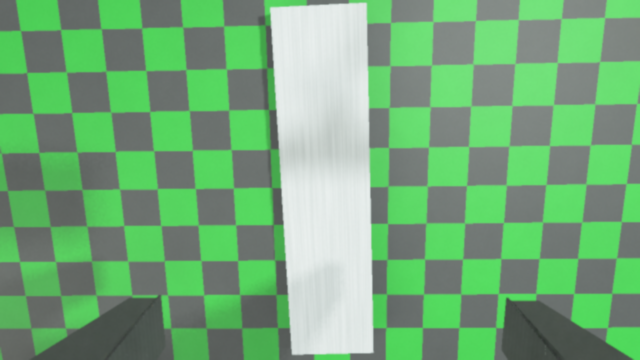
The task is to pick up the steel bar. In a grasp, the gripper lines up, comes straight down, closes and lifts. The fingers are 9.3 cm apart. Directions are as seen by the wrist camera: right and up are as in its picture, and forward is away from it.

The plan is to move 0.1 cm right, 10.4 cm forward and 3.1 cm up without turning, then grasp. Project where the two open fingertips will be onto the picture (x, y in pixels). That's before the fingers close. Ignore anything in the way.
[237, 195] and [419, 196]

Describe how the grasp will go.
It's held firmly, and lifts cleanly.
